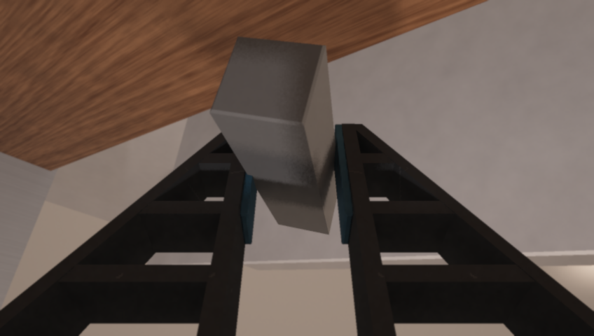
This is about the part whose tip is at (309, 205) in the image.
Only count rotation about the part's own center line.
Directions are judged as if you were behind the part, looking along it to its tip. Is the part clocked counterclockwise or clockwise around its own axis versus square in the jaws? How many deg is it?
Clockwise, 13.7 degrees
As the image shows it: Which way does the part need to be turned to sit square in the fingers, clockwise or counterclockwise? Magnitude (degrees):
Counterclockwise, 13.7 degrees
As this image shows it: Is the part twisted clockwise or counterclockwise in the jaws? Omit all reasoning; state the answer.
Clockwise
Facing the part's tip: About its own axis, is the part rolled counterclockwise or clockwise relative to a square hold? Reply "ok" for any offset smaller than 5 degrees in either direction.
Counterclockwise
